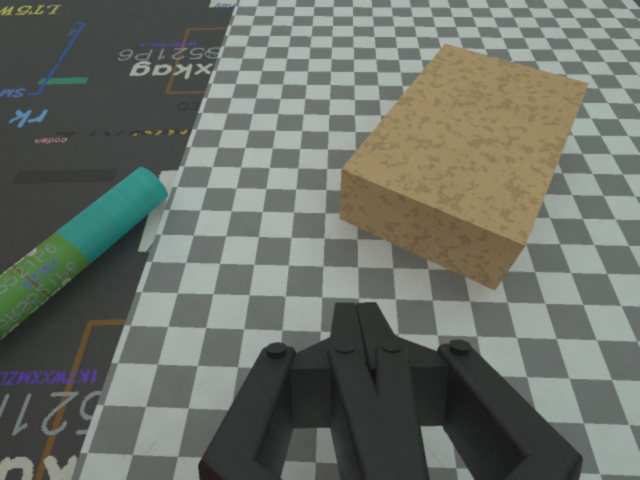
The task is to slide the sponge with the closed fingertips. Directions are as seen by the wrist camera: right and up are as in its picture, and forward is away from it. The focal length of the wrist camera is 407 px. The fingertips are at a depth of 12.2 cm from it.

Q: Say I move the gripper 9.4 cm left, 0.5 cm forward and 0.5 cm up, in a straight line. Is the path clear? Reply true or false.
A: true

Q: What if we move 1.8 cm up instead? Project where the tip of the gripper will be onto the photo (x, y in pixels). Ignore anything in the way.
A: [355, 267]
